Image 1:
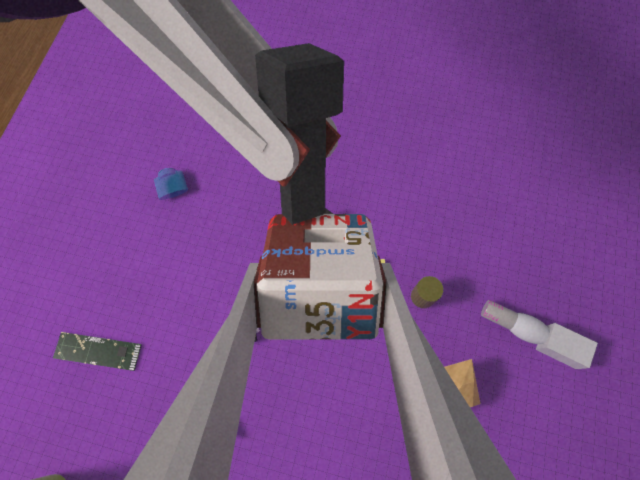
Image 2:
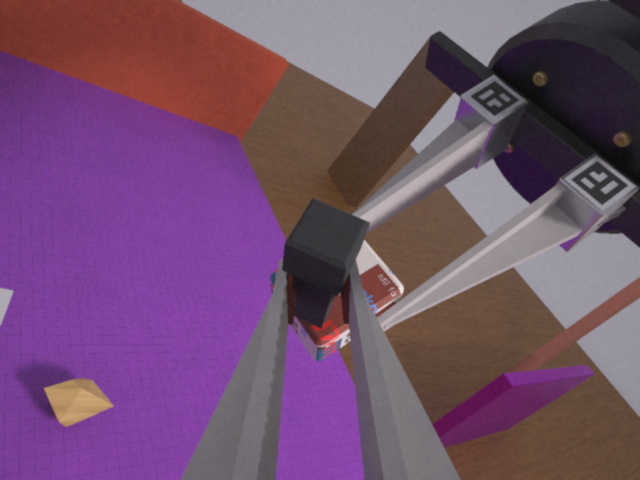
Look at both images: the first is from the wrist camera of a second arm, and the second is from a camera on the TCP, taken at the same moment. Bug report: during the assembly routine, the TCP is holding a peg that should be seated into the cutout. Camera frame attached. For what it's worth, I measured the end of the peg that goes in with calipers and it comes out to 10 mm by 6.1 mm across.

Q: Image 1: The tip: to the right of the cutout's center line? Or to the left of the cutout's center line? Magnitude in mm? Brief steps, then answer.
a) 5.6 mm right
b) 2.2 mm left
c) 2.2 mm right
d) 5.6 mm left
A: Tip at (303, 213), cutout at (325, 234)
Gap along the axis ≈ 1.2 mm
Pushed straight in, it lands at (303, 217)
Its miss has a component of 21.6 px left
Scale that way ≈ 3.84 px/mm
Offset = 21.6 / 3.84 = 5.6 mm
Answer: d
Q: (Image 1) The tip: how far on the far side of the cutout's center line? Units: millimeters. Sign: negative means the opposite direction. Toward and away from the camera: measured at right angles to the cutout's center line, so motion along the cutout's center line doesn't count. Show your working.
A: Image 1: tip at (303, 213), cutout at (325, 234)
Image 2: tip at (309, 312), cutout at (323, 284)
Let g be the gap along the axis, d the offset away from image 1's camera, and s the offset to the right in image 1
s ≈ -5.6 mm
In image 1 it looks 5.6 mm out along the axis: 0.85 g + 0.52 d + 0.02 s = 5.6
In image 2 it looks -8.6 mm out along the axis: 0.44 g - 0.6 d + 0.67 s = -8.6
Solving: g = 1.2 mm, d = 9.0 mm
Answer: 9.0
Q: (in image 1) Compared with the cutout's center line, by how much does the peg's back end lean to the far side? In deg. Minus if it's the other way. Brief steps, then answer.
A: If it were straight, the peg would be seen about 61° from end-on
It's seen about 56° from end-on
Its back end leans 61 - 56 = 5° to the near side, so its tip points to the far side
Answer: -5
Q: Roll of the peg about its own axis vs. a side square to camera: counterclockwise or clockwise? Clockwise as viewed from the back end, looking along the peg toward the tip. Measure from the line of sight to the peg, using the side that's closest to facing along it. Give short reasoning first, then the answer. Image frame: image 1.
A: Across its tip, its midline runs from (286, 219) to (319, 208)
Square to the camera, that would run from (284, 214) to (322, 213)
So it's rolled about 28° counterclockwise
Answer: counterclockwise
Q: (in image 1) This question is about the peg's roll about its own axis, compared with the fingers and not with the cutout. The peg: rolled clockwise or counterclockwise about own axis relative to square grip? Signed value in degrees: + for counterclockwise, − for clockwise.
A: -25
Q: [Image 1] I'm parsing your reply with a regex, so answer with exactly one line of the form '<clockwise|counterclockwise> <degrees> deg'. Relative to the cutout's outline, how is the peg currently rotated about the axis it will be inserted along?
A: counterclockwise 31 deg
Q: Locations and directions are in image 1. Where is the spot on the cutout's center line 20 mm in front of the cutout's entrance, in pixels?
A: (325, 160)
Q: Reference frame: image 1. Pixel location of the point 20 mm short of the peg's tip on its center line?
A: (301, 144)
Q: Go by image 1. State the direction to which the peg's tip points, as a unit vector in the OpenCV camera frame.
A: [0.00, 0.80, 0.60]
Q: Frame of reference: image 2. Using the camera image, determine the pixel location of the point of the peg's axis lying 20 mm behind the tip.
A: (317, 278)
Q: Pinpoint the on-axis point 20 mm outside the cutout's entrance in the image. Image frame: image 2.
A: (327, 250)
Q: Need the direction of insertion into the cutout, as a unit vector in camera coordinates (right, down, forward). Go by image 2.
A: [-0.04, 0.52, 0.85]
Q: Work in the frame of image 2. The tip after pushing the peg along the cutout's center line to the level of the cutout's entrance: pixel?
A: (309, 314)
